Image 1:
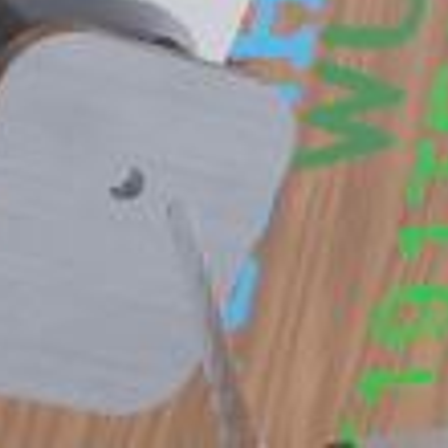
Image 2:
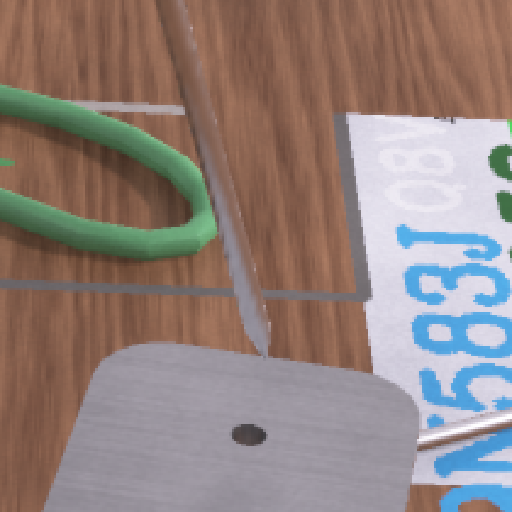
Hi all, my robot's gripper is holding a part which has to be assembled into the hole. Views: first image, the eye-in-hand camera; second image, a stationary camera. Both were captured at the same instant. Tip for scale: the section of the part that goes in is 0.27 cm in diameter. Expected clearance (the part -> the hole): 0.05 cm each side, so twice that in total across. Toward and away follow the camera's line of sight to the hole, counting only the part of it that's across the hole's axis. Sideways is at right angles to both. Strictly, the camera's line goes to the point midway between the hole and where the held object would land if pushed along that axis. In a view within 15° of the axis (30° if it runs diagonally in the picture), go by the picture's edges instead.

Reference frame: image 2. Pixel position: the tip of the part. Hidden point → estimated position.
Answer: [265, 357]
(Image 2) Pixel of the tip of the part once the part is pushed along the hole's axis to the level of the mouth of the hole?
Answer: [259, 423]
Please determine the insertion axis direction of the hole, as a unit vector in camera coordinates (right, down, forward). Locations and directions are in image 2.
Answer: [-0.09, 0.77, 0.63]
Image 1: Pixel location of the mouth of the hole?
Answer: [127, 184]
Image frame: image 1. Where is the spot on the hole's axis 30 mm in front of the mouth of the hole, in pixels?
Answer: [252, 311]
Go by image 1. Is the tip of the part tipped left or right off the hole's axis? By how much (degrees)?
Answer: Right, 13°
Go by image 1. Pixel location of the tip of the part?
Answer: [174, 196]
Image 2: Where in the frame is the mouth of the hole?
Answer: [248, 434]
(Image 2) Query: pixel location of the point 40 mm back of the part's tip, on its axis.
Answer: [176, 25]
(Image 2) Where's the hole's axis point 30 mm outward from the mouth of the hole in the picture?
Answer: [270, 186]
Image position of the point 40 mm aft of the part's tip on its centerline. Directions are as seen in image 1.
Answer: [231, 405]
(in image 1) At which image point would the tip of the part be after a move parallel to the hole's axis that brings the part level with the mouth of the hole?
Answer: [142, 165]
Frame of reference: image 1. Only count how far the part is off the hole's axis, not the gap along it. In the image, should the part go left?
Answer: Yes
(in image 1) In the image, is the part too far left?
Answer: No
